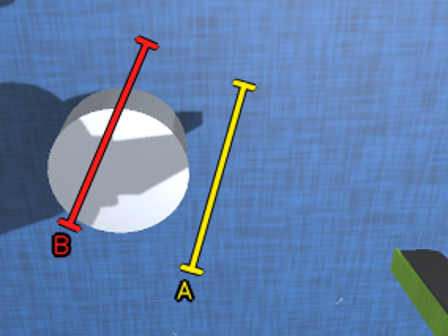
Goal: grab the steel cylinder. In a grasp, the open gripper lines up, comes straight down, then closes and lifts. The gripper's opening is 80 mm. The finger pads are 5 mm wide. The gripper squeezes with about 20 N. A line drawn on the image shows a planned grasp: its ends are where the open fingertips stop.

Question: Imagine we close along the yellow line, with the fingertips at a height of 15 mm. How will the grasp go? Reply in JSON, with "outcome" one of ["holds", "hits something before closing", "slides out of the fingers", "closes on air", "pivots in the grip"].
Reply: {"outcome": "closes on air"}
